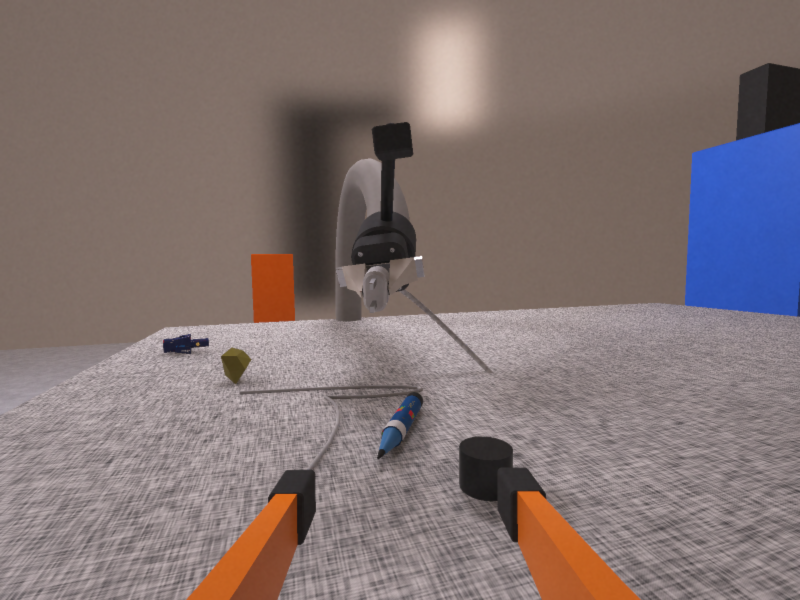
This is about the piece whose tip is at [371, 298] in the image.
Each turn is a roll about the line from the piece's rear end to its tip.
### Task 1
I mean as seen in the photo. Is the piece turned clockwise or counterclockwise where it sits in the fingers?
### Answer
clockwise
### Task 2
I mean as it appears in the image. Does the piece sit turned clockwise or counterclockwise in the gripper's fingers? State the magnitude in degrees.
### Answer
clockwise, 9°
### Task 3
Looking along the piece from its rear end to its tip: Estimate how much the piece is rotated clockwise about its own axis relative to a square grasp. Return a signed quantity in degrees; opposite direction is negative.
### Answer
-9
